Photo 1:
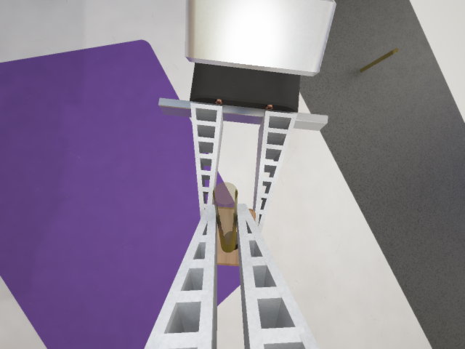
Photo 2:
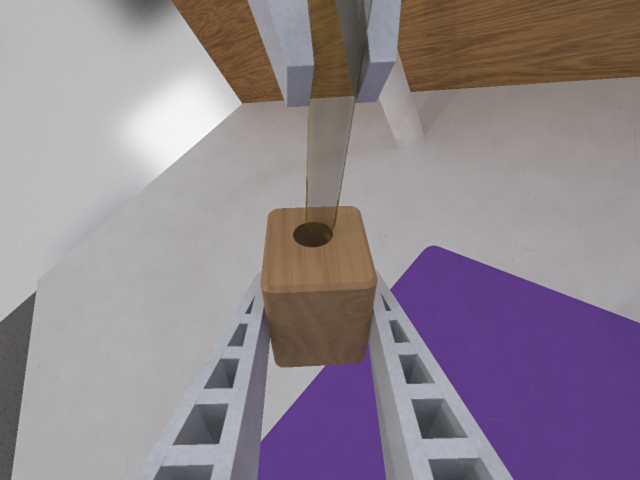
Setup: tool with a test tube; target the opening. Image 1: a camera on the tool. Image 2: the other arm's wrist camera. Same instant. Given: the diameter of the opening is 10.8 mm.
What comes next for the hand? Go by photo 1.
Swing the test tube's rear end 18.4° toward the bottom of the picture, pivoting on its leading end. Shift the test tube 2.3 mm right and 2.7 mm toward the top of the picture. Then guide it straight in.
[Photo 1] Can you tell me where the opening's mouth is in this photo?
[232, 240]
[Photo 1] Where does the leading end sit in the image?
[228, 245]
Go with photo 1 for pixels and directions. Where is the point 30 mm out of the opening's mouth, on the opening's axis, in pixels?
[233, 244]
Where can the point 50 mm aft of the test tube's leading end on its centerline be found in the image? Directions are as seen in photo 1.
[226, 212]
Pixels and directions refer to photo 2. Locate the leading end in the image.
[320, 223]
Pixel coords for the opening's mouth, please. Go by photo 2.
[312, 234]
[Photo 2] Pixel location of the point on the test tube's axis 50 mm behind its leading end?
[338, 26]
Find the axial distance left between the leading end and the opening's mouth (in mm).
1.3 mm
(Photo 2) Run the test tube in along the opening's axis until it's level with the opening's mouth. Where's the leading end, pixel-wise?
[320, 227]
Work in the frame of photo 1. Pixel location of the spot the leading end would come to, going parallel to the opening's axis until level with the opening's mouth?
[228, 245]
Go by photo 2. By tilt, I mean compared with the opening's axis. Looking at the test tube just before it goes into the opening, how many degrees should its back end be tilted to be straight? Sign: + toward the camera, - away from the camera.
-18.2°
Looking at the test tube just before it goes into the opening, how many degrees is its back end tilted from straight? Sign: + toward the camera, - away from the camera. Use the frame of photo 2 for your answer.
+18.2°
